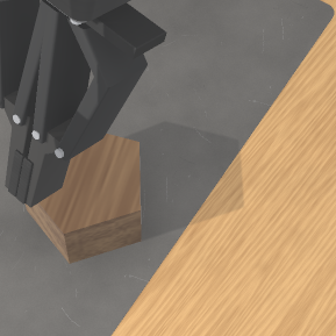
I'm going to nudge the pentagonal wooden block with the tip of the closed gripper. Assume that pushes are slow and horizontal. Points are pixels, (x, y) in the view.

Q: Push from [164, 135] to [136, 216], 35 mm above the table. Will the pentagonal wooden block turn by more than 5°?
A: Yes
